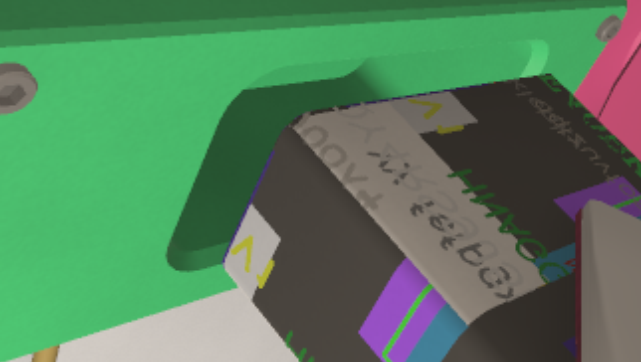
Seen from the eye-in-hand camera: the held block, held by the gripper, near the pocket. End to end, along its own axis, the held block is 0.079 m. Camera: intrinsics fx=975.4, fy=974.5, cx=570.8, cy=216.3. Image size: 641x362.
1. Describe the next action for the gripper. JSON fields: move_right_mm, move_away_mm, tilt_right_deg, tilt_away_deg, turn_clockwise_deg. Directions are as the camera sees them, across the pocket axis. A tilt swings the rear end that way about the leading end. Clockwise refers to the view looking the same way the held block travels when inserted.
{"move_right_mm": -1.1, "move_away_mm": -1.2, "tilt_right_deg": 0, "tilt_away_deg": 0, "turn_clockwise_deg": 0}
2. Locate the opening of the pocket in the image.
(380,146)
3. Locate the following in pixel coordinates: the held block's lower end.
(405,162)
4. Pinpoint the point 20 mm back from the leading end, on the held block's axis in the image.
(488,253)
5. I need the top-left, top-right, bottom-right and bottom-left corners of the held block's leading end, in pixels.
(287,112), (560,70), (481,194), (213,275)
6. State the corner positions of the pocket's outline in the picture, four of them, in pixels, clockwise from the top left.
(248,81), (550,46), (463,187), (169,270)
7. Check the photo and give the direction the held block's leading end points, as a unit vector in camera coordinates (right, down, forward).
[-0.67, -0.69, 0.28]
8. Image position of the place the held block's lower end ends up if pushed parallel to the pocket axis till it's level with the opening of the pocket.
(388,144)
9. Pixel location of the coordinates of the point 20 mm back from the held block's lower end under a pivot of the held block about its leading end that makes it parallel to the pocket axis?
(488,253)
